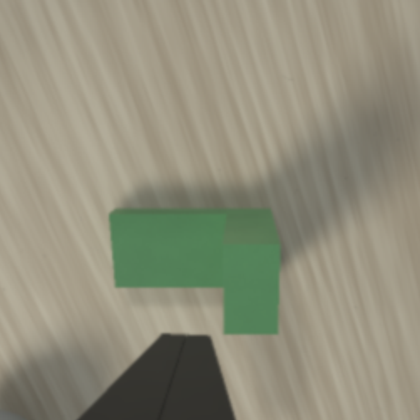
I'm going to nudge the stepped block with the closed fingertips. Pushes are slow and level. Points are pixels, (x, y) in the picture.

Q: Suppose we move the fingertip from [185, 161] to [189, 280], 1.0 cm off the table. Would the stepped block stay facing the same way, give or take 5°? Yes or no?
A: No
